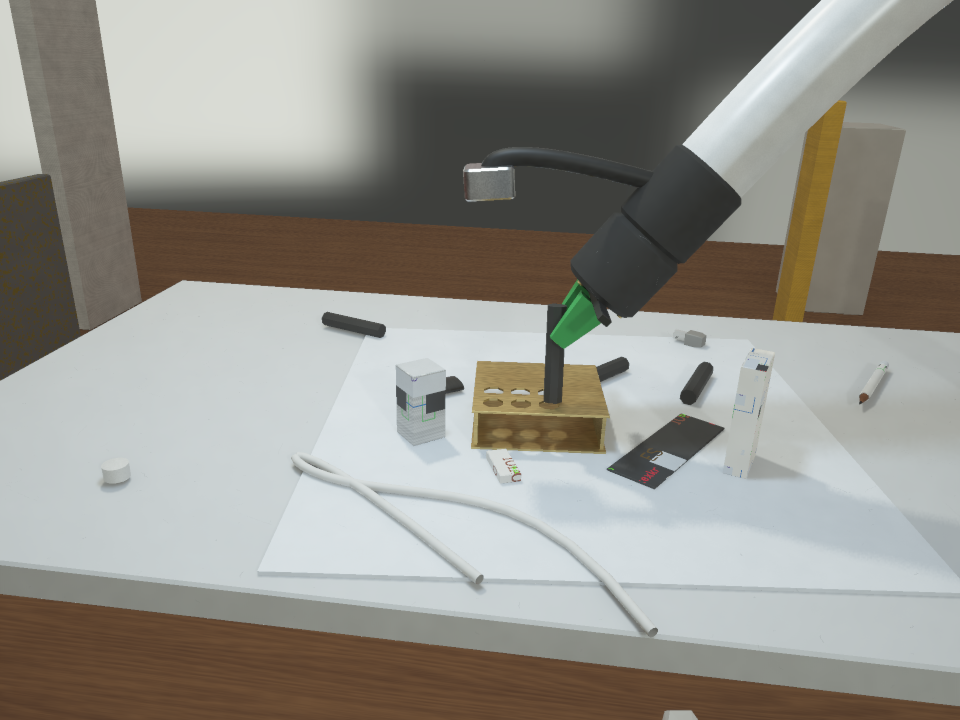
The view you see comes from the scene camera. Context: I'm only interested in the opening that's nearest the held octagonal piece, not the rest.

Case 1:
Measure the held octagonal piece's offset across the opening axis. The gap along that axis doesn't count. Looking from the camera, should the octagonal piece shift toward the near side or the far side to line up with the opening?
Near side
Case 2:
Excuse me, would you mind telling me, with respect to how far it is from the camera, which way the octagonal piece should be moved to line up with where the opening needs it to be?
Nearer the camera
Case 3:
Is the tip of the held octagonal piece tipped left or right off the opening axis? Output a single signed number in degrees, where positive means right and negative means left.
1
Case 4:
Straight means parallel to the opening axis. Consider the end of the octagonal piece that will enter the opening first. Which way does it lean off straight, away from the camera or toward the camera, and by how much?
Toward the camera, 8°
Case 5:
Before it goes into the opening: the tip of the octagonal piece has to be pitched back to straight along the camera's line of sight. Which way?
Away from the lens
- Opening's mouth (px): x=548, y=404
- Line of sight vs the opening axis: 64°
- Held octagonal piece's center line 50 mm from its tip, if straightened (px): x=556, y=344
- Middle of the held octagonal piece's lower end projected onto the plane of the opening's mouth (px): x=552, y=403
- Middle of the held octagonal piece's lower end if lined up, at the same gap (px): x=549, y=402
